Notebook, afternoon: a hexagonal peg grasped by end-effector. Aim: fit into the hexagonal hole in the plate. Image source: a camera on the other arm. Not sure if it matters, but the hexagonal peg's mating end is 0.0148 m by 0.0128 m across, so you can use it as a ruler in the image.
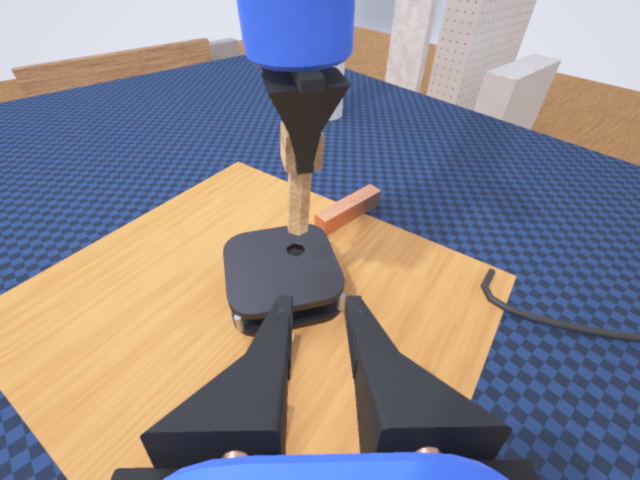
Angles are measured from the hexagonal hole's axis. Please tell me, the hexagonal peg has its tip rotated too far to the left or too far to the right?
Too far to the left.
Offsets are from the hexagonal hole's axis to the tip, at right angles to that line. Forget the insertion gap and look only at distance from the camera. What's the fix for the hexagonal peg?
Move it away from the camera.
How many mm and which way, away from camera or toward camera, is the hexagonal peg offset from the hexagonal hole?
17.7 mm toward the camera.
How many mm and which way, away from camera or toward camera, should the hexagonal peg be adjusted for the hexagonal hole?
17.7 mm away from the camera.
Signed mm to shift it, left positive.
2.0 mm
